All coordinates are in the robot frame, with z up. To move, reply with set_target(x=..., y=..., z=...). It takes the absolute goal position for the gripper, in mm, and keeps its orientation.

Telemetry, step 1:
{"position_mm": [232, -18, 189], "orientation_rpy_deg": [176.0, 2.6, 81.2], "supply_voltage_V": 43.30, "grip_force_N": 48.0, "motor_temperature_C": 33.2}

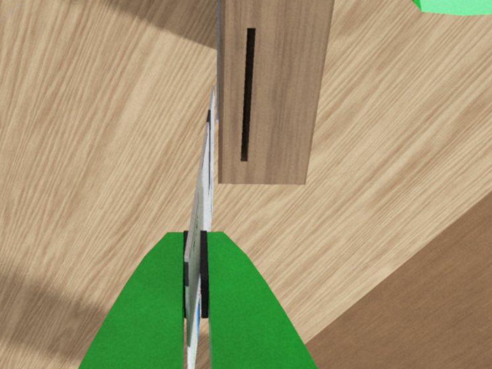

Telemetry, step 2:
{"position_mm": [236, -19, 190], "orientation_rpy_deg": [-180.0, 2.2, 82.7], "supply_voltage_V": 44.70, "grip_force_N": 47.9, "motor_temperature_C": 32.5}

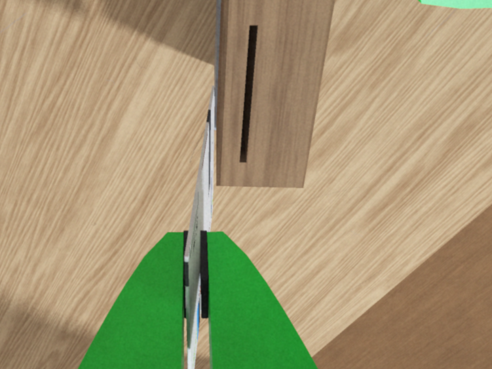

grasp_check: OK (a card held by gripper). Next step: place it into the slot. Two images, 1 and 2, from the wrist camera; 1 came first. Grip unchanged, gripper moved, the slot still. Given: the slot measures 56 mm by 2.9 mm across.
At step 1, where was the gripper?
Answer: [232, -18, 189]
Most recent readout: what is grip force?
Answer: 47.9 N
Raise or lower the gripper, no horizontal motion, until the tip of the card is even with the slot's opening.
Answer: set_target(x=236, y=-19, z=180)
